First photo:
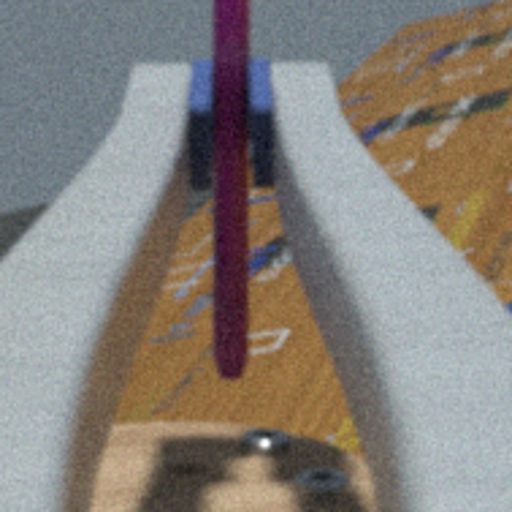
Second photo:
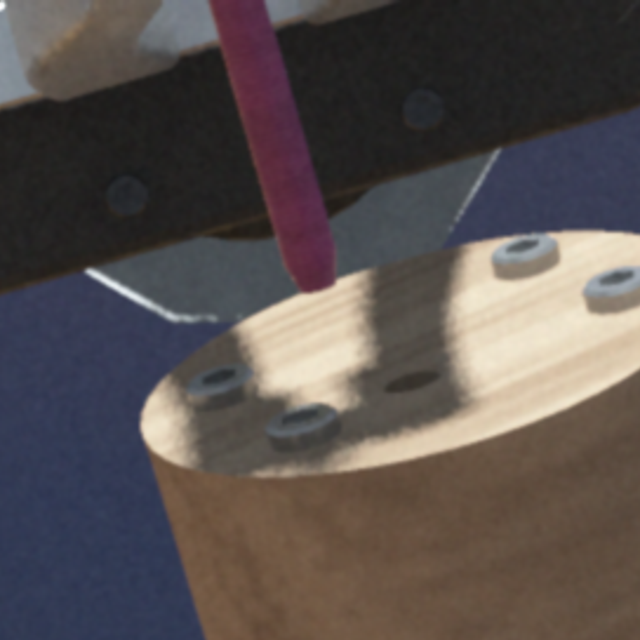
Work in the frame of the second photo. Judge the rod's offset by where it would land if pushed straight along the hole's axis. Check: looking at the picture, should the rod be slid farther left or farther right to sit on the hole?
Farther right
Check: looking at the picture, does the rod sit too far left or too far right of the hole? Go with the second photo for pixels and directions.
Too far left
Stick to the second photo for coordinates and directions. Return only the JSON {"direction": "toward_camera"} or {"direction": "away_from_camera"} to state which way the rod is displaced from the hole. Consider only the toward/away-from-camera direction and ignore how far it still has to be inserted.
{"direction": "toward_camera"}
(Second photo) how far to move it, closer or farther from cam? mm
farther, 1.9 mm
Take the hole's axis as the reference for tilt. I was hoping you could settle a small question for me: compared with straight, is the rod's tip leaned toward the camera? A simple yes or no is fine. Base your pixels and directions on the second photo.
Yes
